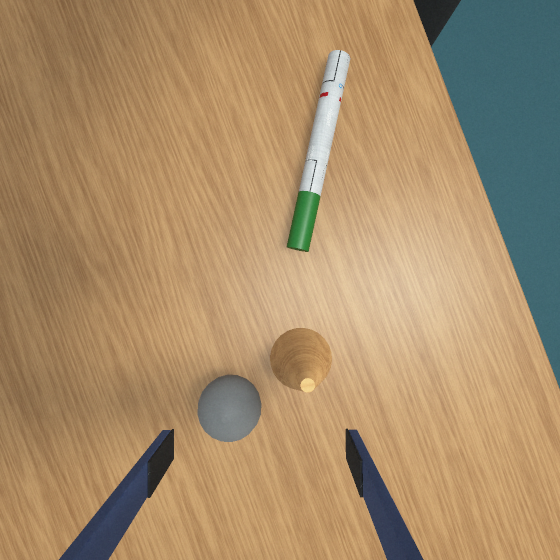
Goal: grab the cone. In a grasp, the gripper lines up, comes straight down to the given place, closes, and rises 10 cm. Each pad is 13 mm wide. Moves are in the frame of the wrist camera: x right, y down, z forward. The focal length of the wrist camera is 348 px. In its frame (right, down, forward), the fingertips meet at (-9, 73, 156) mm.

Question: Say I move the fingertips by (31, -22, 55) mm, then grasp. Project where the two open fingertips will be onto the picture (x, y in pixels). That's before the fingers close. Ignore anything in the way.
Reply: (252, 365) and (378, 365)

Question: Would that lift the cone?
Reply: Yes

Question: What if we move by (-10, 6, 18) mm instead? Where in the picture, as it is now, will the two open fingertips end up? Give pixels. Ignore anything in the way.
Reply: (165, 439) and (319, 439)

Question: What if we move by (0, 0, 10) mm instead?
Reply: (180, 433) and (341, 433)

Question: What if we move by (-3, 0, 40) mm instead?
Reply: (190, 410) and (326, 410)

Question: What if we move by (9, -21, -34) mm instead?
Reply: (169, 428) and (388, 428)

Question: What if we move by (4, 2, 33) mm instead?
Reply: (200, 418) and (341, 418)

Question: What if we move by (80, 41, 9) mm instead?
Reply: (348, 521) and (510, 520)

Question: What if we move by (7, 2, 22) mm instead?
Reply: (200, 428) and (350, 427)
